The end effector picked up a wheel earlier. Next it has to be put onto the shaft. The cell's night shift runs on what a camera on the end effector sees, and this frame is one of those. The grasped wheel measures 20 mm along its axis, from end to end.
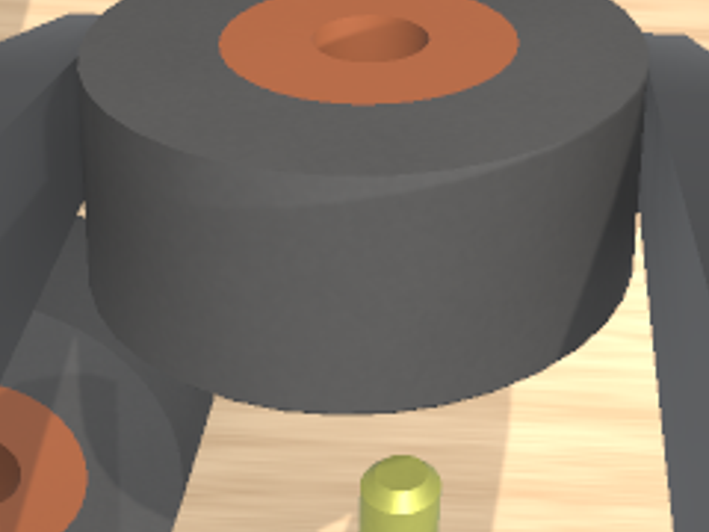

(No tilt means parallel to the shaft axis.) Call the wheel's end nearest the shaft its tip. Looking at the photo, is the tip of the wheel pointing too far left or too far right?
It's pointing too far right.
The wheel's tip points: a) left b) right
b
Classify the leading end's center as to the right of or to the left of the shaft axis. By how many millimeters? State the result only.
Left, 3.8 mm
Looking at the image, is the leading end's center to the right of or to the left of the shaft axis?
Left
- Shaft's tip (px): x=401, y=472
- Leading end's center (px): x=368, y=248
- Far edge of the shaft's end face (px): x=402, y=454
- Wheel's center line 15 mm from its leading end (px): x=370, y=89
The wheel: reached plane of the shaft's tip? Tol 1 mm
No
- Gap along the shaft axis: 23.4 mm
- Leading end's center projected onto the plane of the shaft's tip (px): x=359, y=470
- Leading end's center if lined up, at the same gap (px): x=412, y=251
